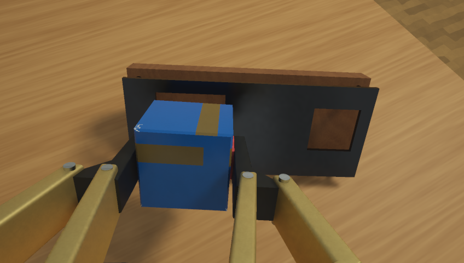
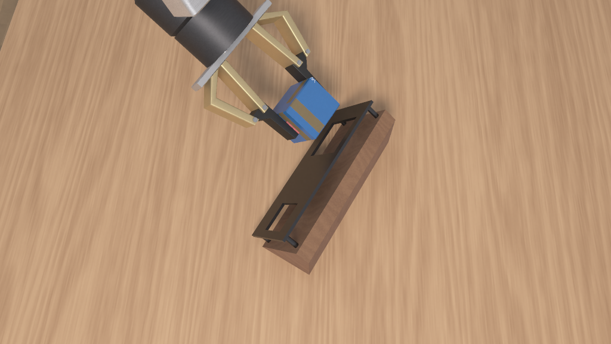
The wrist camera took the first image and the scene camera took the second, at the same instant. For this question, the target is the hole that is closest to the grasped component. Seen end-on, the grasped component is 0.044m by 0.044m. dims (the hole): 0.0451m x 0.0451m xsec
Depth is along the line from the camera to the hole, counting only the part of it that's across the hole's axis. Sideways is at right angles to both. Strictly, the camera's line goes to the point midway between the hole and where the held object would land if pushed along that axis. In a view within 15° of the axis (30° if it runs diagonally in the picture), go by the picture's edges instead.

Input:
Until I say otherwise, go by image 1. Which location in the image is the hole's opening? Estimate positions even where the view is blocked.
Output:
(190, 125)
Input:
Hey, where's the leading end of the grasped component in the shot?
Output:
(193, 136)
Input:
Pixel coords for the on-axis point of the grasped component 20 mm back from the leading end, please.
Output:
(189, 153)
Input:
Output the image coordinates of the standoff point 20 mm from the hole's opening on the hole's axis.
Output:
(187, 139)
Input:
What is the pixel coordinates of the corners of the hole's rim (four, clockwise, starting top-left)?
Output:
(155, 92), (225, 95), (223, 155), (159, 153)
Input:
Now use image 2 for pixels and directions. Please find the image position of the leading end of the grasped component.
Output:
(316, 124)
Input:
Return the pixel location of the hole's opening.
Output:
(332, 136)
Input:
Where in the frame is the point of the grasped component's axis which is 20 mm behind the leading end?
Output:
(302, 111)
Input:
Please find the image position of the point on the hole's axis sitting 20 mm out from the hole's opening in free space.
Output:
(319, 124)
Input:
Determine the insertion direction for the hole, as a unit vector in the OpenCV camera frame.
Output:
[0.71, 0.61, 0.36]
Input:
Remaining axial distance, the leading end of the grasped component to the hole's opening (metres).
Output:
0.0227 m
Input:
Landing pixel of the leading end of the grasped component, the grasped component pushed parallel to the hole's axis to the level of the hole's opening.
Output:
(332, 139)
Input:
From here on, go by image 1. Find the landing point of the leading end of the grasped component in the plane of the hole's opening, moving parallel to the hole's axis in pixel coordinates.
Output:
(196, 121)
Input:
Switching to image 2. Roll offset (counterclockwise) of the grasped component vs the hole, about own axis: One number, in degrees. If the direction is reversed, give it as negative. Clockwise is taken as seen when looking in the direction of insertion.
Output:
-1.0
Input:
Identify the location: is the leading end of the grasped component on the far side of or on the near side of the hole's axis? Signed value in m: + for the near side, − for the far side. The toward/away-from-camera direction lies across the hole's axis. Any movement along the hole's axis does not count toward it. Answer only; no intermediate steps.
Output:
0.0047
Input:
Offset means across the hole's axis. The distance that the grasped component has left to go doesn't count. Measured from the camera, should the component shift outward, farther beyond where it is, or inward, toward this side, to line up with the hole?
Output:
Outward
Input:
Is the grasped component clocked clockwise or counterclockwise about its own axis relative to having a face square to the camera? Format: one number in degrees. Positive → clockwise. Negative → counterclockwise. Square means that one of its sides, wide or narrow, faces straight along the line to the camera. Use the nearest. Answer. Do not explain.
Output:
-25.1
